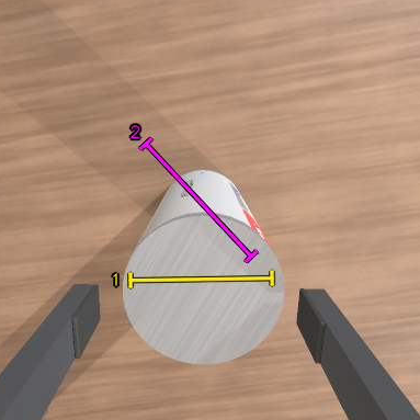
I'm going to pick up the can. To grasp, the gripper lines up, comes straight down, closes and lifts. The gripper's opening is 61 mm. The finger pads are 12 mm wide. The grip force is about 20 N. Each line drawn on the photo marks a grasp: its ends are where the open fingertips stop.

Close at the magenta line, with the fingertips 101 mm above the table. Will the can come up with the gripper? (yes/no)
no
